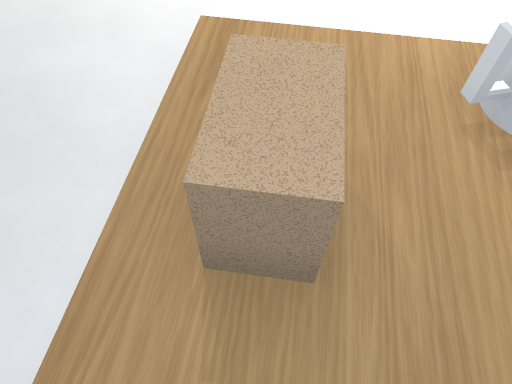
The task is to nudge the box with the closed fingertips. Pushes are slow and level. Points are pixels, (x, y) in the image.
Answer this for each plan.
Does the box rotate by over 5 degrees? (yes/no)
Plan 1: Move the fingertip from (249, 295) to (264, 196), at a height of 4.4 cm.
no
